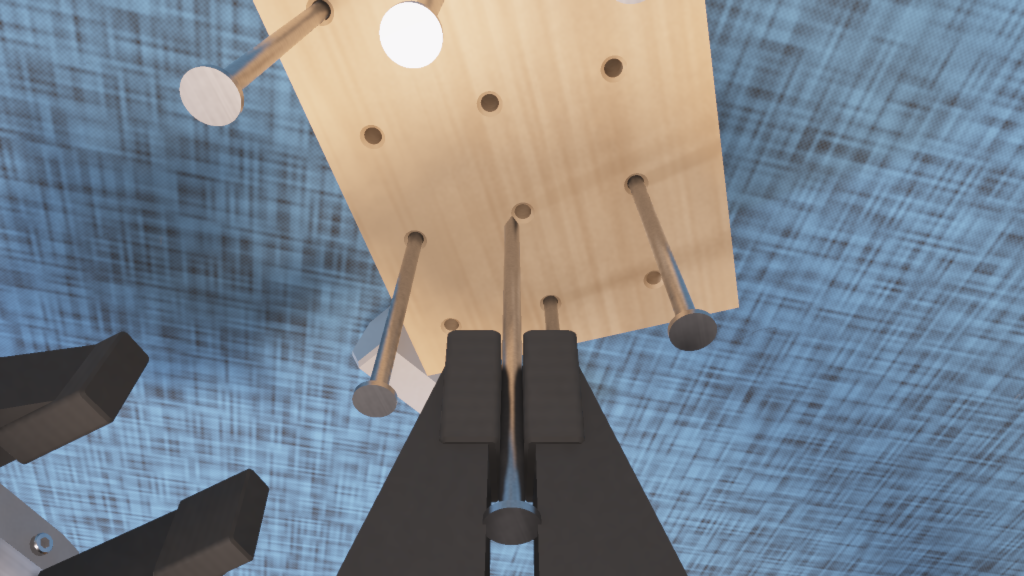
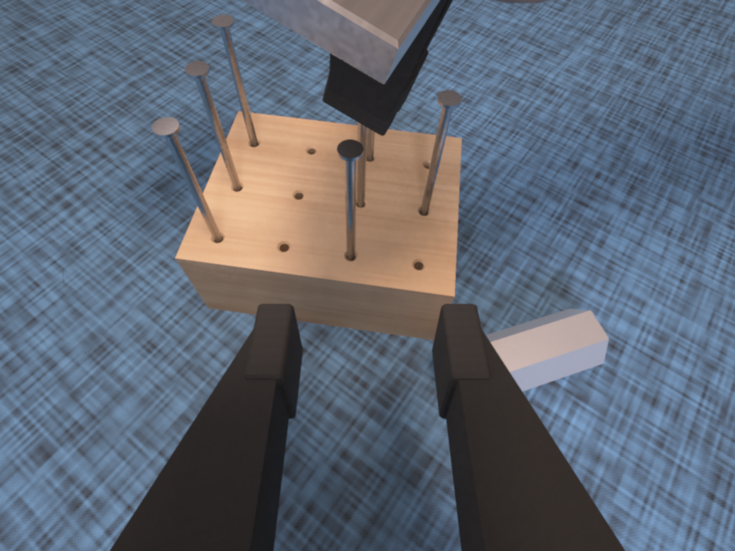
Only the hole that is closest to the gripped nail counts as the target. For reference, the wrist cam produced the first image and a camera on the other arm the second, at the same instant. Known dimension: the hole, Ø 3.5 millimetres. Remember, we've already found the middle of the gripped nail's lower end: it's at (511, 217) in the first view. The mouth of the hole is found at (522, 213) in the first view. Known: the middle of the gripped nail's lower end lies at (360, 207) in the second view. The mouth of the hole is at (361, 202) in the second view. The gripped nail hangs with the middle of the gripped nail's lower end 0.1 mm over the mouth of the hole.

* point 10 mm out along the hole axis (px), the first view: (523, 236)
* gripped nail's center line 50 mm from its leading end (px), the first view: (511, 372)
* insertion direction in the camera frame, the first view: [0.00, -0.55, 0.84]
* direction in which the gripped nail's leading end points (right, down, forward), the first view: [0.00, -0.55, 0.84]
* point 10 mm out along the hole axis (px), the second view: (361, 185)
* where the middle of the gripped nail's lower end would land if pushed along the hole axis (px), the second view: (360, 207)
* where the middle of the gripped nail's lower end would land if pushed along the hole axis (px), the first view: (511, 216)
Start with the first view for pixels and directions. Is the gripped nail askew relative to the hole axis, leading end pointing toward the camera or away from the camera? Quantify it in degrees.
0°
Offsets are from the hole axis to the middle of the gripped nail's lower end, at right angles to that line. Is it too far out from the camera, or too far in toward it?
Too far out from the camera, 0.8 mm.
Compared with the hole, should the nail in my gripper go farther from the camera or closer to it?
It should go closer to the camera.
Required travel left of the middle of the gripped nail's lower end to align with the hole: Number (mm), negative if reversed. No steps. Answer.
-2.3
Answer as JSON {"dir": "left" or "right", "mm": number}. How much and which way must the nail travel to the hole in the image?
{"dir": "right", "mm": 2.3}
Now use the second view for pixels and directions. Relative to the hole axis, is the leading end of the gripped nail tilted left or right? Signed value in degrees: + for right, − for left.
0
